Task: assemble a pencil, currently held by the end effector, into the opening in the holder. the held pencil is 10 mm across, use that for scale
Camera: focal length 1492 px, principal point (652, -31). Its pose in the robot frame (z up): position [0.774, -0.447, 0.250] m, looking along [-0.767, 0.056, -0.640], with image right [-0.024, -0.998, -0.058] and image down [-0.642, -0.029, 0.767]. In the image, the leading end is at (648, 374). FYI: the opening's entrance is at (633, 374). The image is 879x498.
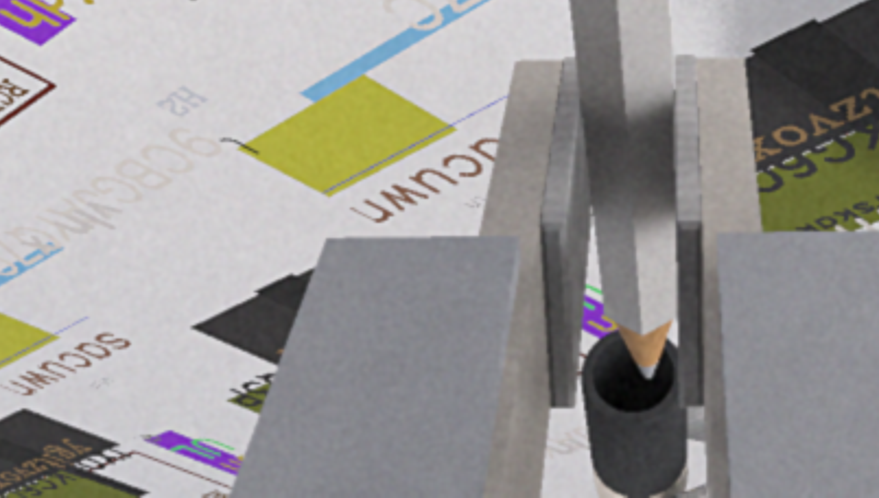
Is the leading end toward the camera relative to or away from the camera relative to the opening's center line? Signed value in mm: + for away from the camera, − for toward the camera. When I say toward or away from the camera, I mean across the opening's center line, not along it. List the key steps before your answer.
Leading end at (648, 374), opening at (633, 374)
Gap along the axis ≈ 4.3 mm
Pushed straight in, it lands at (648, 389)
Its miss has a component of 16.4 px toward the camera
Scale that way ≈ 7.4 px/mm
Offset = 16.4 / 7.4 = 2.2 mm
Final answer: -2.2
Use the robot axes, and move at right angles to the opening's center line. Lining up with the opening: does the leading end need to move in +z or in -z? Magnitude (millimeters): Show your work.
Move right ≈ -1.8 mm, along [0.00, -0.99, -0.12]
Move away from the camera ≈ 2.2 mm, along [-0.02, 0.12, -0.99]
z: -1.8 × -0.12 + 2.2 × -0.99 = -2.0 mm
Final answer: -z, 2.0 mm
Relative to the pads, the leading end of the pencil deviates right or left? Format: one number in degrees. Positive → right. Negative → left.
0
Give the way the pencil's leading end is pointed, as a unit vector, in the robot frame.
[-1.00, -0.01, 0.02]
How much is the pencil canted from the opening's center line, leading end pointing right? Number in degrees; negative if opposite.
0
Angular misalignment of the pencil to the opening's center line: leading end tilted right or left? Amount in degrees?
0 degrees
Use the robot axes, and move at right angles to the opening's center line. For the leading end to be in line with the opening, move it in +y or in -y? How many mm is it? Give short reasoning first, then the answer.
Move right ≈ -1.8 mm, along [0.00, -0.99, -0.12]
Move away from the camera ≈ 2.2 mm, along [-0.02, 0.12, -0.99]
y: -1.8 × -0.99 + 2.2 × 0.12 = 2.0 mm
Final answer: +y, 2.0 mm
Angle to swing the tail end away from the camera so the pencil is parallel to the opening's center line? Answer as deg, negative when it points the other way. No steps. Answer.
-1
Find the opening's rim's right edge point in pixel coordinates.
(674, 371)
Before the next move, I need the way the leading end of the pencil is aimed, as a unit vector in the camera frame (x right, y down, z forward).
[0.03, 0.66, 0.75]
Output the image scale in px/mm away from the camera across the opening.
7.3
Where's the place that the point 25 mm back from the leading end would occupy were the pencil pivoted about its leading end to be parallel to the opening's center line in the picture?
(642, 273)
